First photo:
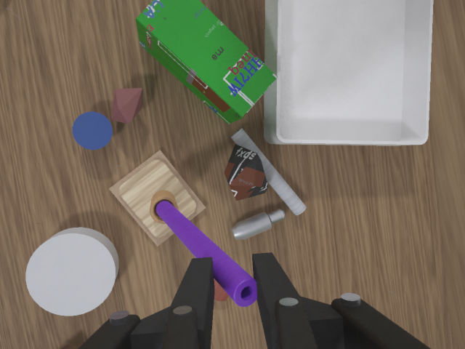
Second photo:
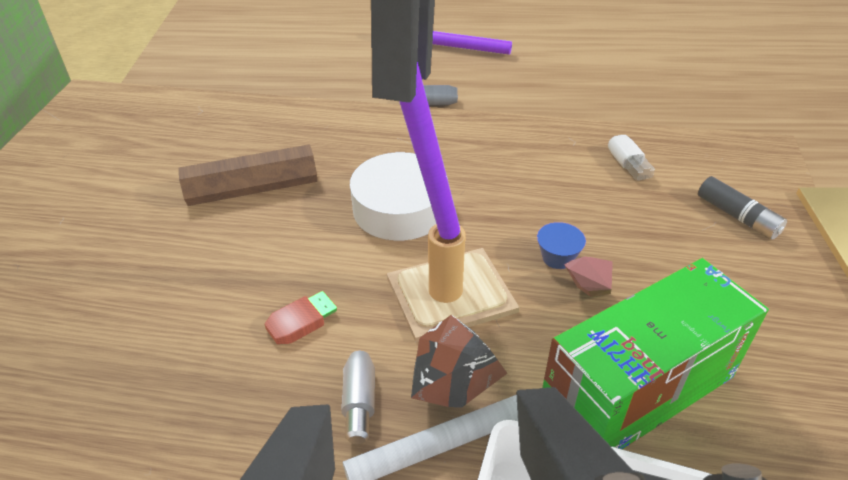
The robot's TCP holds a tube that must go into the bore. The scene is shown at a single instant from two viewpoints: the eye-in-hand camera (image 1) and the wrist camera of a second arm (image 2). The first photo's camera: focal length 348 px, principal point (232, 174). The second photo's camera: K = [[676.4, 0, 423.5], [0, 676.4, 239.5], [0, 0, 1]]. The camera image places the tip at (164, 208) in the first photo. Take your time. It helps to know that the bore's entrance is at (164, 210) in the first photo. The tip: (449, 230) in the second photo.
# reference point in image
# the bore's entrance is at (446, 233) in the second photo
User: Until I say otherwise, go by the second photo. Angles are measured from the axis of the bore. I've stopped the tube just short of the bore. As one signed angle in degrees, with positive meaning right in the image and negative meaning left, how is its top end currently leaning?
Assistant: -10°

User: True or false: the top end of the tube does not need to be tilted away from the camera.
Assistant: False

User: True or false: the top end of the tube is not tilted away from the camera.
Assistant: True

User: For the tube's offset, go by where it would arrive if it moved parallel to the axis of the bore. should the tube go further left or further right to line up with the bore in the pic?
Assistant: further left

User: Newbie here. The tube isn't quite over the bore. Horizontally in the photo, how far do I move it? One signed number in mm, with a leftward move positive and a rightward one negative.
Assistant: +1.2 mm
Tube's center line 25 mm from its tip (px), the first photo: (175, 220)
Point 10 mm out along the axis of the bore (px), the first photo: (164, 212)
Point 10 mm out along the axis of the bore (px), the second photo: (447, 218)
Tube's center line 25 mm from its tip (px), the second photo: (440, 198)
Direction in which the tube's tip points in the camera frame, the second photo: [0.19, 0.57, 0.80]
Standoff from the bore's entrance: 2.5 mm
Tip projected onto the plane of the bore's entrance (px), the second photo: (449, 234)
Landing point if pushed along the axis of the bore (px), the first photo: (164, 208)

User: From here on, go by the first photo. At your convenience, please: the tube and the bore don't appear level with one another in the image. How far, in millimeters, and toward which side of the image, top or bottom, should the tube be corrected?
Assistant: Toward the bottom, 1.2 mm

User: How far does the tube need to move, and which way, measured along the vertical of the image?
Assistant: 1.2 mm toward the bottom

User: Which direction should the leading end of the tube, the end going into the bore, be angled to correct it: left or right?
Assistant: right

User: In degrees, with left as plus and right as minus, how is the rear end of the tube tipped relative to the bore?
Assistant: -14°
